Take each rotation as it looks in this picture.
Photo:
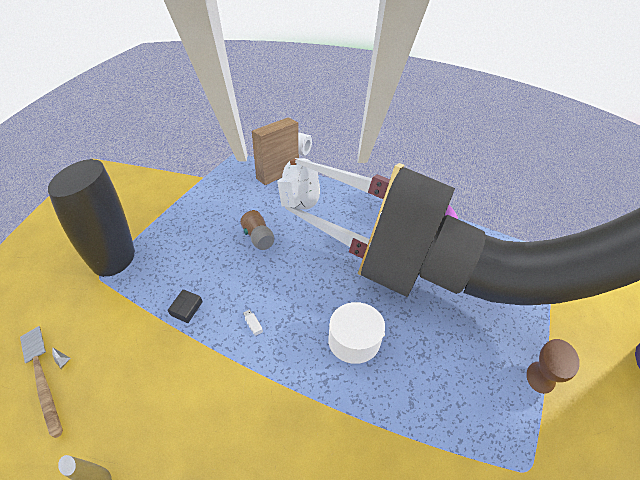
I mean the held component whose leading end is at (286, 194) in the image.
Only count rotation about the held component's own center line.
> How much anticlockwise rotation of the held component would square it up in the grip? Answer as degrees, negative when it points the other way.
-19.0
